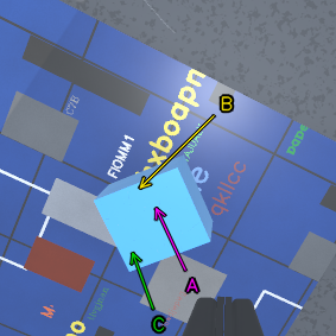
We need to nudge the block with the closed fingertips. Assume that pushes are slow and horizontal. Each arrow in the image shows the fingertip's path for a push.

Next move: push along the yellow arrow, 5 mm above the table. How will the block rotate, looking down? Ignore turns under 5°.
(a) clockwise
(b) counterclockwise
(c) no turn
b
